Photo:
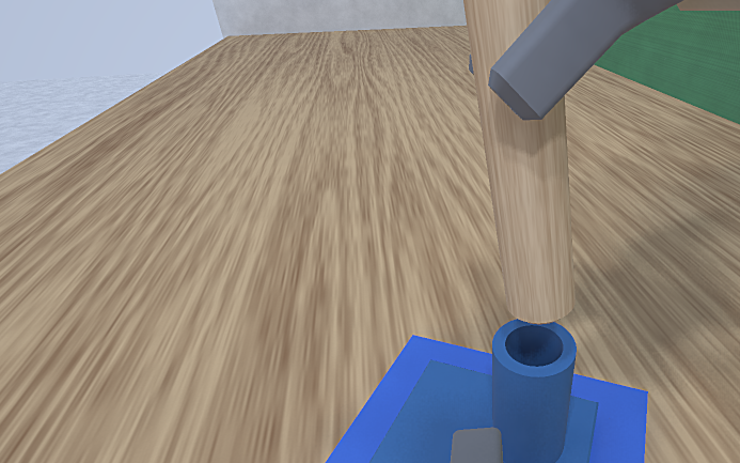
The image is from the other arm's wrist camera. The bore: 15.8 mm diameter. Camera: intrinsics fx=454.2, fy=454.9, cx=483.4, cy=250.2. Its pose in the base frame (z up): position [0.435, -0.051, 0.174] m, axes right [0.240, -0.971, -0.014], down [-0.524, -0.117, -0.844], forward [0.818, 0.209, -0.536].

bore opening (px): x=534, y=344
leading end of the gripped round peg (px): x=541, y=307
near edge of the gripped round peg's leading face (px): x=540, y=324
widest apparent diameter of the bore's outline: 58 px
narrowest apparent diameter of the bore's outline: 41 px
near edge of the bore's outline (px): x=532, y=366
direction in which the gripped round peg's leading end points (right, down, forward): [0.14, 0.86, 0.49]
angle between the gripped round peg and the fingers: 52°
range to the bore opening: 12.7 cm
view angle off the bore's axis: 46°
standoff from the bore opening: 22.2 mm
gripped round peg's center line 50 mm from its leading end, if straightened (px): x=557, y=74
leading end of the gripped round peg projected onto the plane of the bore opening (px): x=536, y=376
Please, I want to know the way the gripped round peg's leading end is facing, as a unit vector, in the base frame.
[-0.02, -0.14, -0.99]
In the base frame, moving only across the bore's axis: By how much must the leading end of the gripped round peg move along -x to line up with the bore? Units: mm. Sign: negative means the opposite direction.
-10.8
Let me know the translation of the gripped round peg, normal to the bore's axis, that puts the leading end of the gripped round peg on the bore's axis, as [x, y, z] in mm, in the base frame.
[10.8, 2.3, 0.0]
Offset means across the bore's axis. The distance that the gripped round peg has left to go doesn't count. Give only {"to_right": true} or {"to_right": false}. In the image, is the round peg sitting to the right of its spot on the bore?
{"to_right": true}
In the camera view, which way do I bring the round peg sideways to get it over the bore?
To the left
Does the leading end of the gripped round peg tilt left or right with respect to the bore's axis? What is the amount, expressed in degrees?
right, 8°
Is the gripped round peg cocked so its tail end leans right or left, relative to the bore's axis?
left
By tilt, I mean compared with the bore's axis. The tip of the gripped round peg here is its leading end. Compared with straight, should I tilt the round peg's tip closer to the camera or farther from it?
Farther from the camera.
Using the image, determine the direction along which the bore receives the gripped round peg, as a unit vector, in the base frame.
[0.00, 0.00, -1.00]
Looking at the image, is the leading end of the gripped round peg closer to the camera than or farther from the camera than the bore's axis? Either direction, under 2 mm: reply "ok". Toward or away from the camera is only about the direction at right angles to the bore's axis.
closer
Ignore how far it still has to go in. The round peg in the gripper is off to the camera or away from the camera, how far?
To the camera, 11.0 mm.
